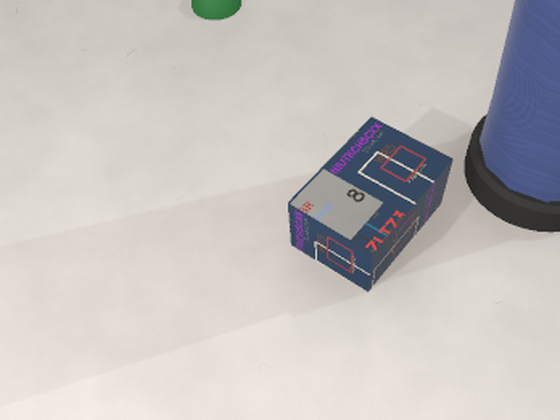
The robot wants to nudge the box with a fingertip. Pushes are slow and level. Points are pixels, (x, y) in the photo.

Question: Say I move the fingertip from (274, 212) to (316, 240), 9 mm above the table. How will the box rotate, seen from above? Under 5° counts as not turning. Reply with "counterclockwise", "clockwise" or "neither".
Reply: counterclockwise

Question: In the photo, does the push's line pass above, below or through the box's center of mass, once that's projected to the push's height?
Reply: Below it

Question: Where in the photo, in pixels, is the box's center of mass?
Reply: (369, 203)

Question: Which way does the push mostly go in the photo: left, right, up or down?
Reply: right
